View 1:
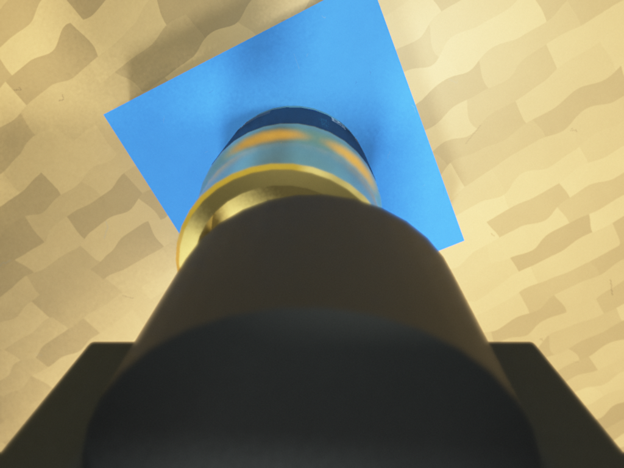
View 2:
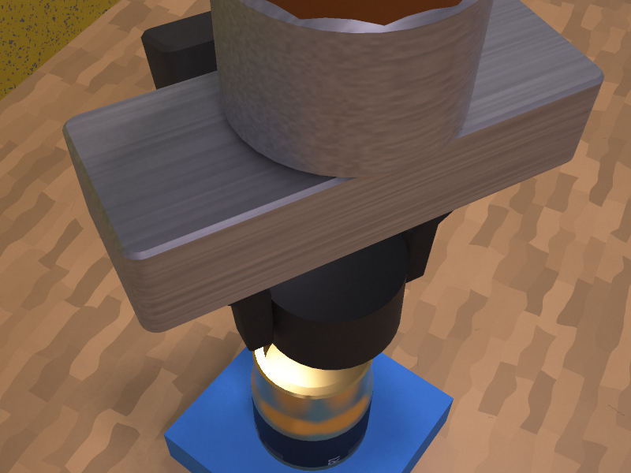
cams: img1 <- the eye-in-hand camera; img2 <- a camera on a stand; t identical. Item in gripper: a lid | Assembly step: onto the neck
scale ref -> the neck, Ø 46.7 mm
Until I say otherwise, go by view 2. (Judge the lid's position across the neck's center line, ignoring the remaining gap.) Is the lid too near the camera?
No
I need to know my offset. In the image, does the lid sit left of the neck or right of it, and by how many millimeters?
Right of it, 6.1 mm
